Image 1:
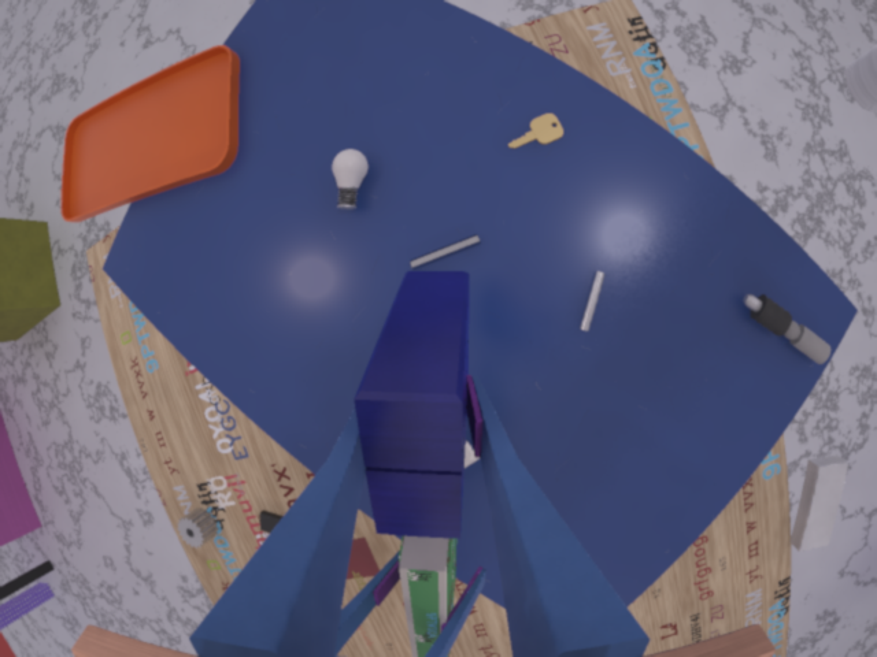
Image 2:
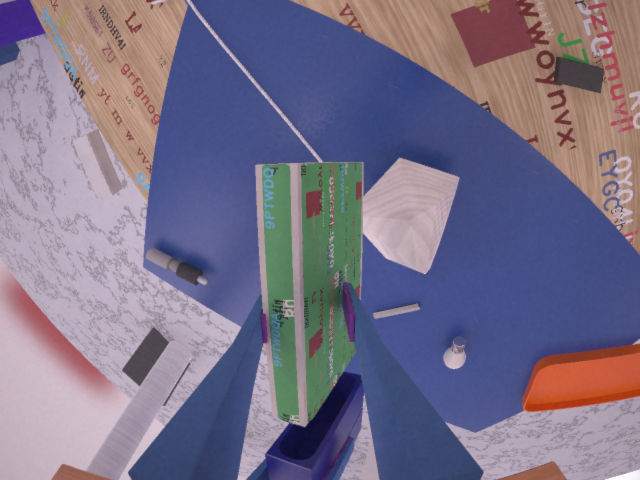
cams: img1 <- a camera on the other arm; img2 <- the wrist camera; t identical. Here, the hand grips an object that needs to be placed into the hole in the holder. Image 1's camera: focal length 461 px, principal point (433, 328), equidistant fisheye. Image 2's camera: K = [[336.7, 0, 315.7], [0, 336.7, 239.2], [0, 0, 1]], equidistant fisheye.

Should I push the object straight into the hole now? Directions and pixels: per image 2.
Yes. It's lined up and straight, so push it straight in.
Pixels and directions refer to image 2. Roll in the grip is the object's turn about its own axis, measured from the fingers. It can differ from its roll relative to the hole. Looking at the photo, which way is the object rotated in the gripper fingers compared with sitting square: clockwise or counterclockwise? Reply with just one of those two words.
clockwise
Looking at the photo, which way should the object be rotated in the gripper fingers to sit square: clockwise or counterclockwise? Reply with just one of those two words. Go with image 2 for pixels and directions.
counterclockwise
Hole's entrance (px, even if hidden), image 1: (431, 446)
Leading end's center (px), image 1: (432, 492)
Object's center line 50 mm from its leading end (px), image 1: (434, 563)
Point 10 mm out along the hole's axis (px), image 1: (431, 466)
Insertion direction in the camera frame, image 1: [-0.03, -0.89, -0.45]
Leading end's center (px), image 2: (321, 377)
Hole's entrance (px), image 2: (322, 410)
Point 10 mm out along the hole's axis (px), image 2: (321, 397)
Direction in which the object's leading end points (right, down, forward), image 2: [0.01, 0.97, 0.23]
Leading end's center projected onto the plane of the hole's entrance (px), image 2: (322, 411)
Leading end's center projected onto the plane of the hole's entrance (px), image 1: (430, 446)
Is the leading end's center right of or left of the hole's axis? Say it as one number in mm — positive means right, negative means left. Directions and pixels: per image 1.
-0.3
